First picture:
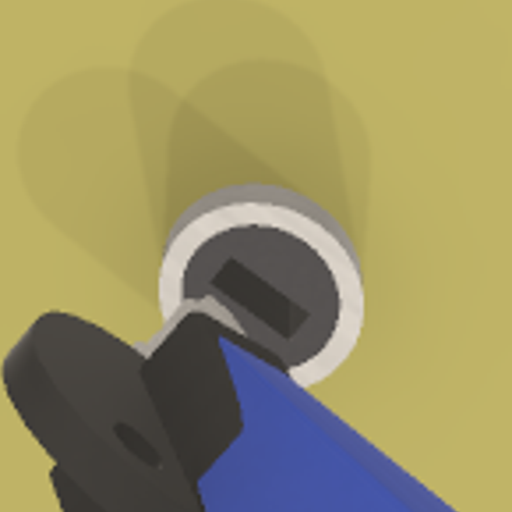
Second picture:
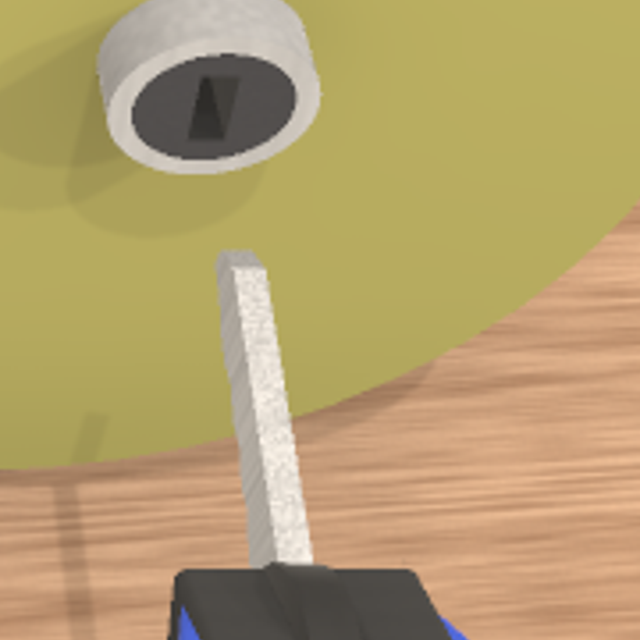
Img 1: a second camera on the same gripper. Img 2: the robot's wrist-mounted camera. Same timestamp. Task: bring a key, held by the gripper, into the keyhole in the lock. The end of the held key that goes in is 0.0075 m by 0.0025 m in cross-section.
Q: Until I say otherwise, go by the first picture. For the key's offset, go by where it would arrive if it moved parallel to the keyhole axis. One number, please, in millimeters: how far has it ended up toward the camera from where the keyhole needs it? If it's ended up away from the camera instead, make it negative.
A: +2.2 mm
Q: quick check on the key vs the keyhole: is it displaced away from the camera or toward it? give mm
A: toward the camera, 2.2 mm
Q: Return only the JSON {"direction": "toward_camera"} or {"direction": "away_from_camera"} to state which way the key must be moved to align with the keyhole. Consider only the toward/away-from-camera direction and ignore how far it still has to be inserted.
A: {"direction": "away_from_camera"}
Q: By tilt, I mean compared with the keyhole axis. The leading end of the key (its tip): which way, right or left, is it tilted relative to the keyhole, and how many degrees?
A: Right, 6°
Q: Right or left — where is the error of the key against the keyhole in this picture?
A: Left
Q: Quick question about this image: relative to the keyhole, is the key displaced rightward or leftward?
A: It's displaced leftward.
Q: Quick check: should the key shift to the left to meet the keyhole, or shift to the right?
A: It should shift to the right.
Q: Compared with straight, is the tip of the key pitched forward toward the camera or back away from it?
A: The tip is pitched back away from the camera.
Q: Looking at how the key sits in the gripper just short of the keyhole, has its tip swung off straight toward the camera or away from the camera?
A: Its tip has swung 5° away from the camera.
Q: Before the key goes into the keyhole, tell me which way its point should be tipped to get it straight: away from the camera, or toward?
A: Toward
